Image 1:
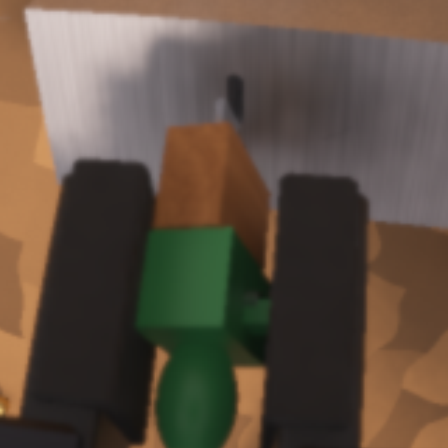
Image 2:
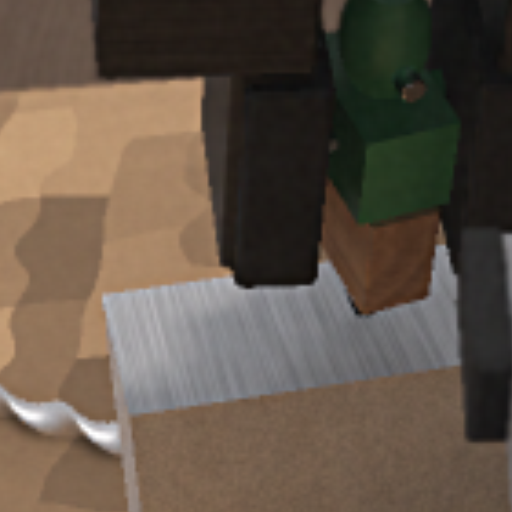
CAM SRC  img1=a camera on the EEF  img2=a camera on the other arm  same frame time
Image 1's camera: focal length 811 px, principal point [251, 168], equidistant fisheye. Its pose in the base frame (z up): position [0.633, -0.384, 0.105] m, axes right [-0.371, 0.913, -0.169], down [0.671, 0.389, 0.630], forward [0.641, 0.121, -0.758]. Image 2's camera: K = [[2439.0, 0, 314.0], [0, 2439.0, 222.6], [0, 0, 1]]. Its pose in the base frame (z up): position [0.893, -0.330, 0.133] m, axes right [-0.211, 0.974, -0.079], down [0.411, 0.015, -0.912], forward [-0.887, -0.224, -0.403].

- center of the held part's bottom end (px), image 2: [354, 294]
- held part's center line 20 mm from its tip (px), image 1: [209, 278]
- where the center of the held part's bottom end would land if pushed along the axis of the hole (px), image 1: [230, 105]
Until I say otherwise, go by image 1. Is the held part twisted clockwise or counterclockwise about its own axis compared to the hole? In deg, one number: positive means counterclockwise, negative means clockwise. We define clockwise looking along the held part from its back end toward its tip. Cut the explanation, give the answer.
13
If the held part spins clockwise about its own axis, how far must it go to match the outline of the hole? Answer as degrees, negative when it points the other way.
13
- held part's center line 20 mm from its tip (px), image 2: [372, 141]
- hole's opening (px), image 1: [235, 100]
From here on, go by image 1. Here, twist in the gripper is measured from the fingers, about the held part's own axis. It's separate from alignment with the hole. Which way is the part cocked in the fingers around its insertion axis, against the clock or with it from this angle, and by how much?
Against the clock, 16°
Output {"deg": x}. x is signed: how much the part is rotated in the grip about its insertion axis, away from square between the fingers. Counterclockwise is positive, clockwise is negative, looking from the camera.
{"deg": 16}
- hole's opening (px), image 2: [360, 301]
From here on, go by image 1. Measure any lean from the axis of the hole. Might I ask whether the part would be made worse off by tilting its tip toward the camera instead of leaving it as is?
Yes
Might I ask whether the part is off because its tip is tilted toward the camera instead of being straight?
Yes
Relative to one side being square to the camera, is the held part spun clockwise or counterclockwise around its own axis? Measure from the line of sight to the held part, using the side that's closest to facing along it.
counterclockwise
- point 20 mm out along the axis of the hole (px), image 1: [195, 220]
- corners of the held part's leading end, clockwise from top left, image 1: [215, 98], [224, 97], [240, 125], [231, 125]
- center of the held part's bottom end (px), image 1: [227, 111]
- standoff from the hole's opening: 1.2 mm
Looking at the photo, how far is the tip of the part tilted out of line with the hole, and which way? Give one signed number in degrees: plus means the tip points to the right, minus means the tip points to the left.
-10°
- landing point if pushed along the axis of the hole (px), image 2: [355, 306]
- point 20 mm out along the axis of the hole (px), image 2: [344, 107]
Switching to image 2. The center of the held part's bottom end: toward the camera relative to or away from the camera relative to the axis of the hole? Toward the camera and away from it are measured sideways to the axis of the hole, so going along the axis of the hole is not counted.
toward
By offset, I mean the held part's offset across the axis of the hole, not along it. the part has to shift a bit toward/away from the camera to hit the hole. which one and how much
away, 0.9 mm
